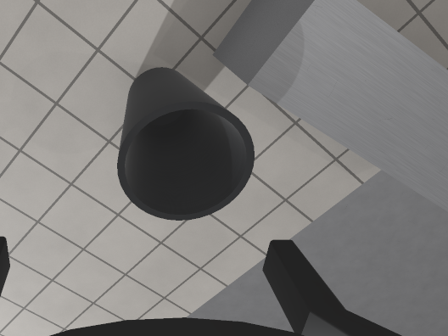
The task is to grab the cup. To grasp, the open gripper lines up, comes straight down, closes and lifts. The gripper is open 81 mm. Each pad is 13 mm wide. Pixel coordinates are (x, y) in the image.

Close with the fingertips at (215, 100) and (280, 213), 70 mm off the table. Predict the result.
A finger hits the cup on the way in.
